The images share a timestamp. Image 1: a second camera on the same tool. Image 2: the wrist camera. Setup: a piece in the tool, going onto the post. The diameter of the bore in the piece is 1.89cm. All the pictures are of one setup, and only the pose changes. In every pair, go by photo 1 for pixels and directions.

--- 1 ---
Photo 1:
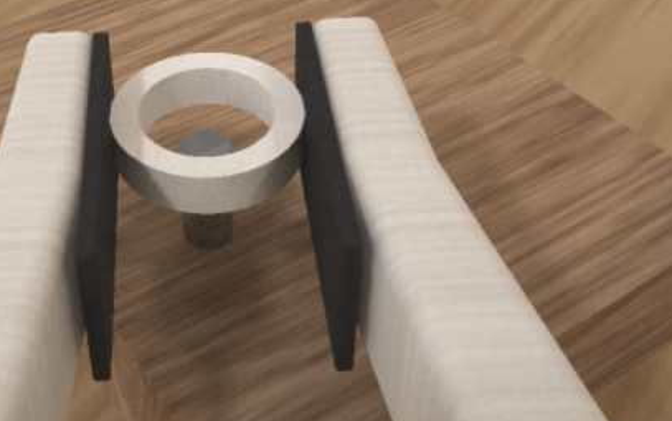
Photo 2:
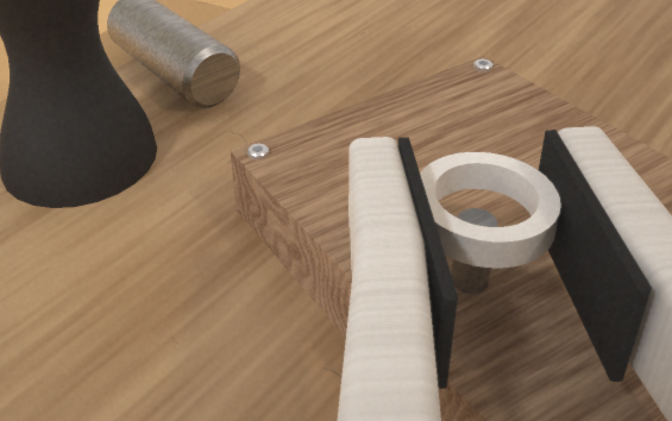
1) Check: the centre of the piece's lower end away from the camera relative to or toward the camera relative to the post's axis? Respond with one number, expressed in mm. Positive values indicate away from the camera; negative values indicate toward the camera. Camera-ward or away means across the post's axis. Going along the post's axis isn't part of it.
-2
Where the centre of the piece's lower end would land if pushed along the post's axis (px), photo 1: (208, 155)
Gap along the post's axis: 2 mm

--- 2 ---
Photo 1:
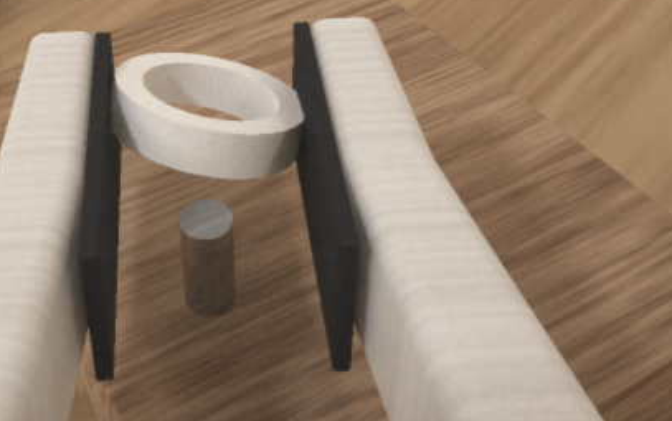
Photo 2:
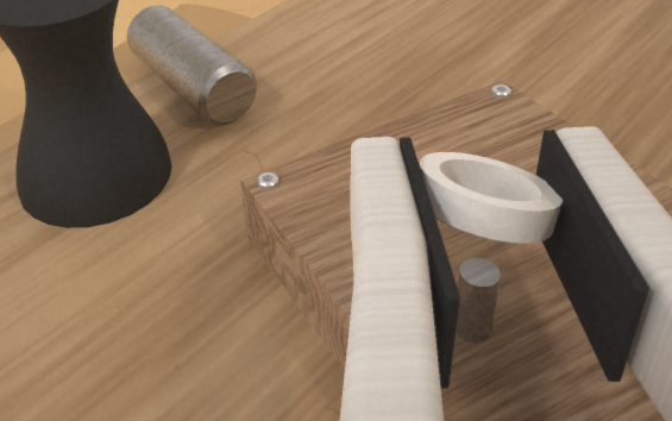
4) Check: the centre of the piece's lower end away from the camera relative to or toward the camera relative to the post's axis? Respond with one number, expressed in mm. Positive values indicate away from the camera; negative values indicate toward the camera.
5
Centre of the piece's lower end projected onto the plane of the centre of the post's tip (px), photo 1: (205, 195)
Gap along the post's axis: 12 mm

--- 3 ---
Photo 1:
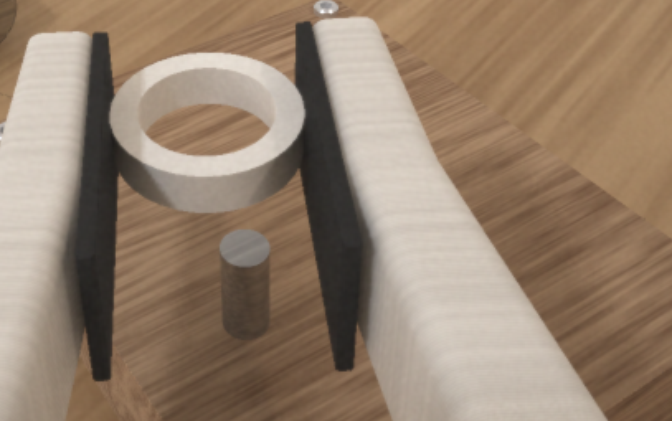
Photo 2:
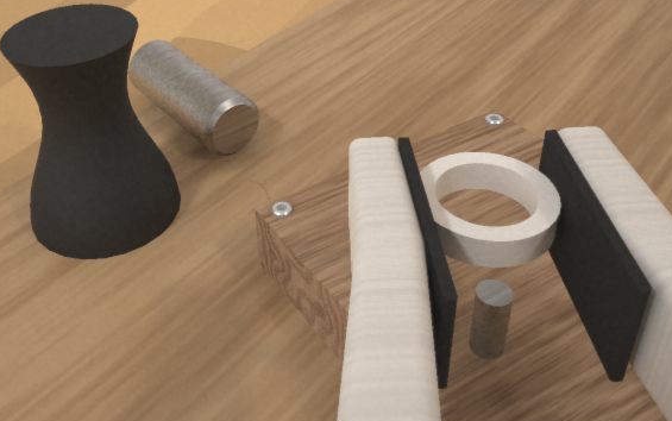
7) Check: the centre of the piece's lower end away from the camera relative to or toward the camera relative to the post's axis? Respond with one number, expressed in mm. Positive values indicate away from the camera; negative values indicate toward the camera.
-1
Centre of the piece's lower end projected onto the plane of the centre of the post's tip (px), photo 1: (212, 255)
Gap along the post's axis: 21 mm

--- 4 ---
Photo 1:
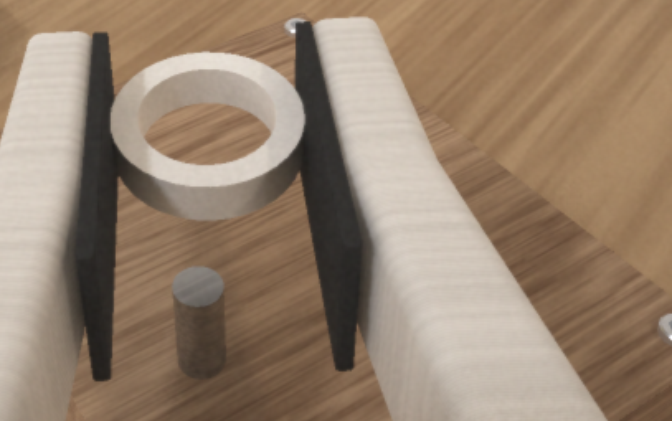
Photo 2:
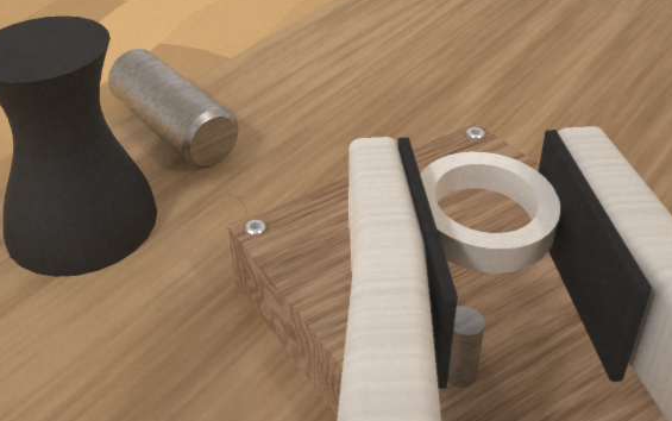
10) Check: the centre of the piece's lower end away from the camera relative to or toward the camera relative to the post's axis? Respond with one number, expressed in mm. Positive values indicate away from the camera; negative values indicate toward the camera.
5
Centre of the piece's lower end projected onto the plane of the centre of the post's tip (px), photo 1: (212, 259)
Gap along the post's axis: 22 mm
